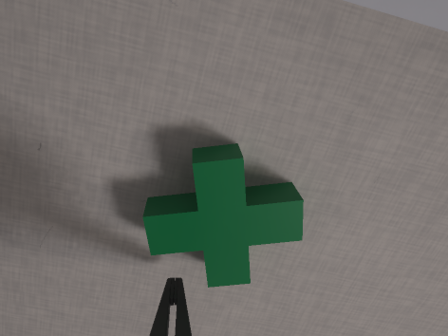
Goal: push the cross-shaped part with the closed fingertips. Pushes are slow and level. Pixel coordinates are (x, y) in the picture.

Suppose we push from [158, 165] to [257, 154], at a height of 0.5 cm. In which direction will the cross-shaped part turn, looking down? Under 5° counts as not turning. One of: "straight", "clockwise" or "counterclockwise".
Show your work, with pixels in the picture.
In the picture, it goes mostly right.
The center of mass is at [222, 218]. Projected to the push's height, it's at [221, 213].
The push's line passes above the center of mass.
Pushing right, above the center of mass, turns it clockwise.
Answer: clockwise
